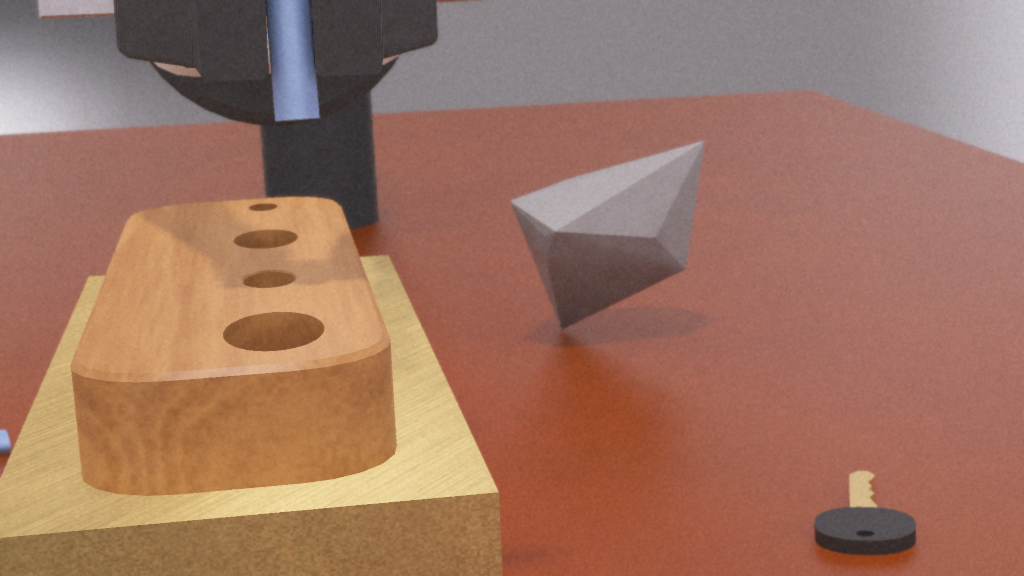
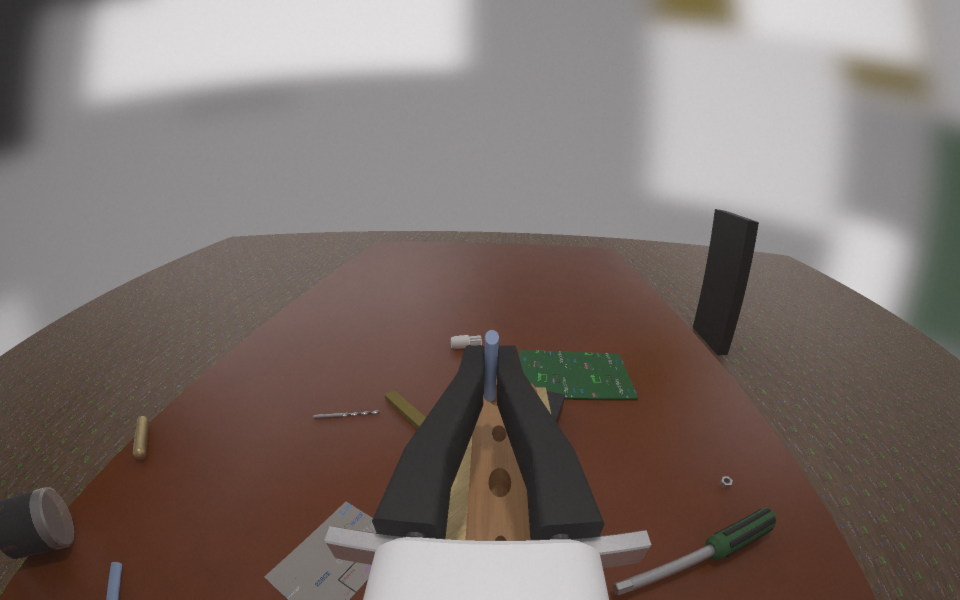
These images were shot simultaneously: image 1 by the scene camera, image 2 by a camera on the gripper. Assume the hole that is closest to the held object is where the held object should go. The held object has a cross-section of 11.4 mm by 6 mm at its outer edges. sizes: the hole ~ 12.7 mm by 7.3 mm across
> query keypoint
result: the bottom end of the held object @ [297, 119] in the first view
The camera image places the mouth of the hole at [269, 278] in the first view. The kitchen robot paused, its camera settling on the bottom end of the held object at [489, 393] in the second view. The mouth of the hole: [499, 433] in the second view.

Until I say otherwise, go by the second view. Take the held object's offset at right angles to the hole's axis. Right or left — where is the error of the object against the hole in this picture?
Left
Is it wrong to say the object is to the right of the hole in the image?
Yes
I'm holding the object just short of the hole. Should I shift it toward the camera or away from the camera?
I should shift it toward the camera.
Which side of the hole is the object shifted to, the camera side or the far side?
The far side, 4 mm.
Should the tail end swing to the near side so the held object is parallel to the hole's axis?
no
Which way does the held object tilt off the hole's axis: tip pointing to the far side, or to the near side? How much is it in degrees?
far side, 6.8 degrees
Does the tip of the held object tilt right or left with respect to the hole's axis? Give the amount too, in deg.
left, 0.9 degrees
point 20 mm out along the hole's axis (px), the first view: [258, 137]
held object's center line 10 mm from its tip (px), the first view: [291, 45]
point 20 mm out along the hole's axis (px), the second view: [500, 403]
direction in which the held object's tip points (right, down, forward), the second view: [-0.02, 0.88, 0.48]
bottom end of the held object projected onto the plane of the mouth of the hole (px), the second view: [488, 427]
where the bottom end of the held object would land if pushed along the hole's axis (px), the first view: [308, 281]
